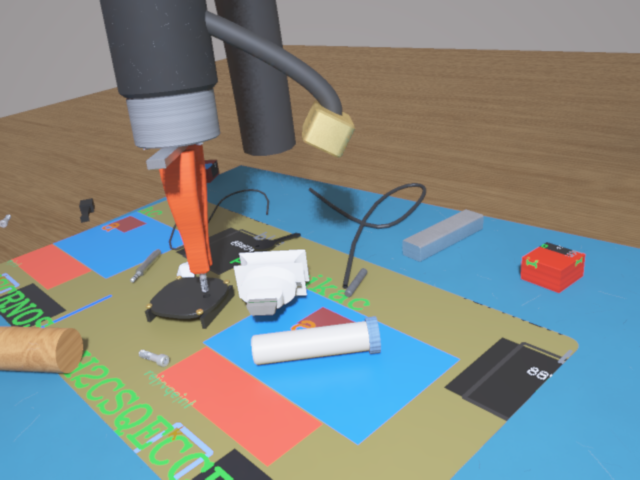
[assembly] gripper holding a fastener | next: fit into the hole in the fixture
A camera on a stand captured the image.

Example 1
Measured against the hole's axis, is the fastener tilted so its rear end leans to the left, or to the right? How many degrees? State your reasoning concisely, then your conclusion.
Leading end at [205, 290]
10 mm back along its center line: [203, 278]
If it were straight, that would be at [202, 278]
The difference has a component of 0.5 px to the right
At about 1.37 px/mm, that's 0.5 / 1.37 = 0.4 mm
Its rear end leans asin(0.4 / 10) = 2° that way, so its leading end points to the left
Answer: 2 degrees right

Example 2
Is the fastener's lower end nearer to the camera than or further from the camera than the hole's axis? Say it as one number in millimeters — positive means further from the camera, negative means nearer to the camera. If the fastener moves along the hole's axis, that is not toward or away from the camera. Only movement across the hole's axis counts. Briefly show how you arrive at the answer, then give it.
Leading end at [205, 290], hole at [206, 295]
Gap along the axis ≈ 1.5 mm
Pushed straight in, it lands at [205, 292]
Its miss has a component of 3.9 px further from the camera
Scale that way ≈ 0.65 px/mm
Offset = 3.9 / 0.65 = 6.0 mm
Answer: 6.0
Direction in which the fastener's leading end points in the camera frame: [0.10, 0.94, 0.34]
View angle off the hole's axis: 61 degrees
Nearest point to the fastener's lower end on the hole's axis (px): [206, 294]
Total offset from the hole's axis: 6.0 mm
